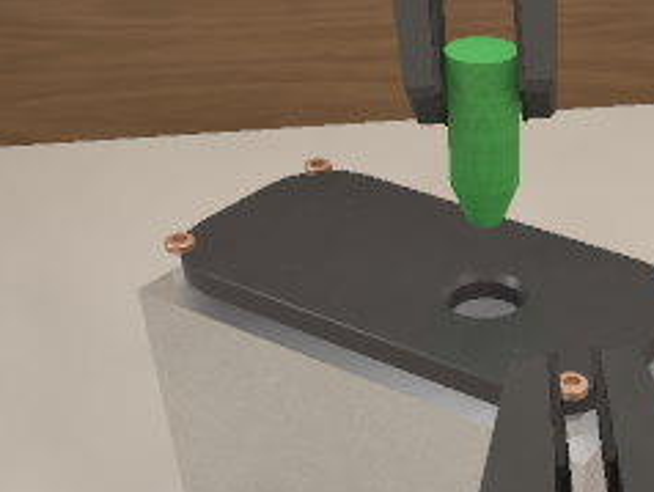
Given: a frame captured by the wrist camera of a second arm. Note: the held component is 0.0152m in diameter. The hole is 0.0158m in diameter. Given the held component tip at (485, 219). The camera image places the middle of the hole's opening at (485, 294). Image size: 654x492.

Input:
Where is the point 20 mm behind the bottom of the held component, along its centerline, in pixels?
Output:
(483, 136)
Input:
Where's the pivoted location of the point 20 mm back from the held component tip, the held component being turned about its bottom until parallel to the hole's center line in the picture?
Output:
(483, 136)
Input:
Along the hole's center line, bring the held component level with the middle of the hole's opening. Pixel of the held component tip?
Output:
(486, 251)
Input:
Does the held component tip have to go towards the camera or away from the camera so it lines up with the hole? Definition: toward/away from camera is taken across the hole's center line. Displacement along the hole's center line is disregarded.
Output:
towards
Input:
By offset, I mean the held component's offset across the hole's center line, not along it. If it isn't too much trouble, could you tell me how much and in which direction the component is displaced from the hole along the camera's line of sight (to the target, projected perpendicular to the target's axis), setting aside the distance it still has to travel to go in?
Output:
18 mm away from the camera
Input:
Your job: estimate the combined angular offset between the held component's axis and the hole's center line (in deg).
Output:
0
